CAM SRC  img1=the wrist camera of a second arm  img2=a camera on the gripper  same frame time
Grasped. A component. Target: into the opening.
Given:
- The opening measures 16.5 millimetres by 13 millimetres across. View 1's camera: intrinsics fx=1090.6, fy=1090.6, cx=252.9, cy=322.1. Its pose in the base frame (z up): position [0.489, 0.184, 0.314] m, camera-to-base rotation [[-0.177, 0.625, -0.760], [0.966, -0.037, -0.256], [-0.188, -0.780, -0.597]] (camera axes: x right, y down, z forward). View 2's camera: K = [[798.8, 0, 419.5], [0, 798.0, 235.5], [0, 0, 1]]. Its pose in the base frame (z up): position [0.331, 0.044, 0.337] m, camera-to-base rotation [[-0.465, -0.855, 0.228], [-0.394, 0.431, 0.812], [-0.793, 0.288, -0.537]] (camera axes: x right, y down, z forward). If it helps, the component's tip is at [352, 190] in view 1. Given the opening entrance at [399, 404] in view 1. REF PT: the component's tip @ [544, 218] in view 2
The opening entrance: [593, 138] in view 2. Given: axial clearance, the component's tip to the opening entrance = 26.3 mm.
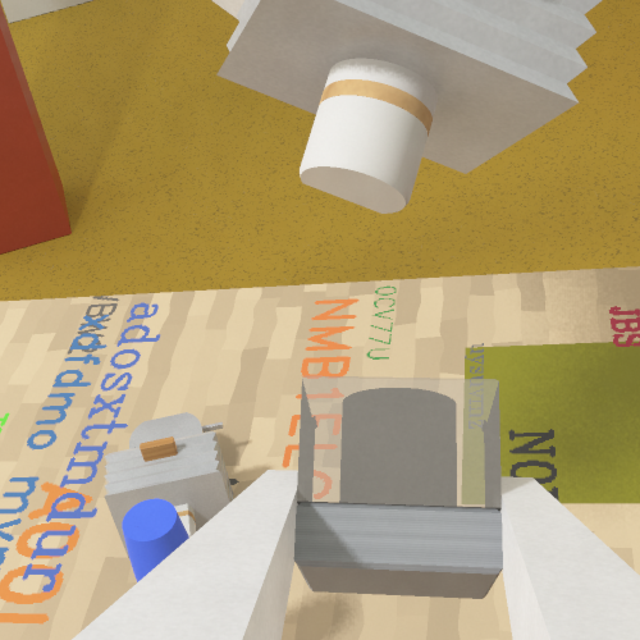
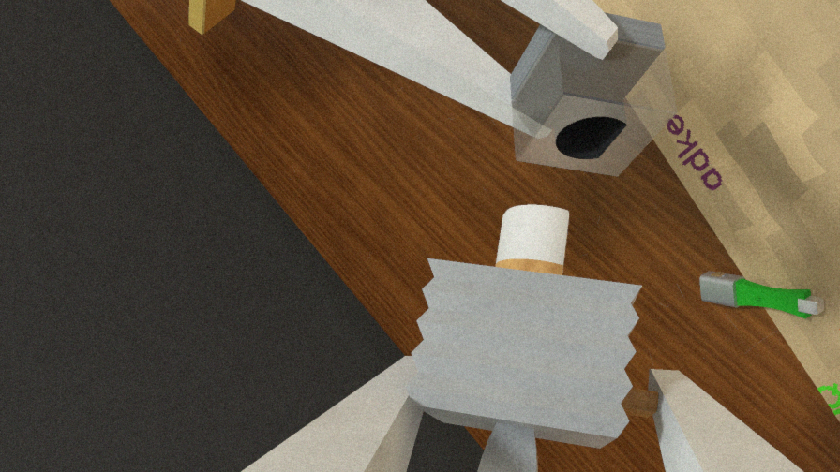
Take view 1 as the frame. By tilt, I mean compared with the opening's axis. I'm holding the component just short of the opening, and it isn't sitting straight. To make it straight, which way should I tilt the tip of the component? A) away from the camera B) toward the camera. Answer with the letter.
B

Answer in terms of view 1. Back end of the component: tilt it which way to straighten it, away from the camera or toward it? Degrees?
Away from the camera, 7°

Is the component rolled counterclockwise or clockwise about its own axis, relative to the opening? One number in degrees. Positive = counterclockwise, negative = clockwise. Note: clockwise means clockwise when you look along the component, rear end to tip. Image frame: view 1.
+23

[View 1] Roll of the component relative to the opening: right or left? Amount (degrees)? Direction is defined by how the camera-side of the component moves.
right, 23 degrees

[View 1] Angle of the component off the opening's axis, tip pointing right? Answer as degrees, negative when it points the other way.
-14

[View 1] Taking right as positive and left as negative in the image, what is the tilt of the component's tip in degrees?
-14°

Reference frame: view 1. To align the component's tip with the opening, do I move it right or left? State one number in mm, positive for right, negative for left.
+7.2

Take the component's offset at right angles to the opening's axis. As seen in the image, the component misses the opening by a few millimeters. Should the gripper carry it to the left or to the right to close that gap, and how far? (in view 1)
To the right, 7.2 mm

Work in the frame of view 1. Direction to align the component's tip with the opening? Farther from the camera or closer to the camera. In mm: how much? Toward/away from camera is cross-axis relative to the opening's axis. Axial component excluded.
farther, 16.5 mm
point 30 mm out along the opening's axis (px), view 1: [401, 220]
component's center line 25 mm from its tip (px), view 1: [398, 35]
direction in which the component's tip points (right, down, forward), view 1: [-0.29, 0.93, -0.21]
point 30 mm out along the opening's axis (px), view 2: [608, 260]
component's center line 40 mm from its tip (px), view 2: [517, 427]
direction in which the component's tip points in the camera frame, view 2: [0.17, -0.95, 0.27]
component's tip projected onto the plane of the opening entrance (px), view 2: [535, 108]
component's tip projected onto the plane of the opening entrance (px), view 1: [347, 367]
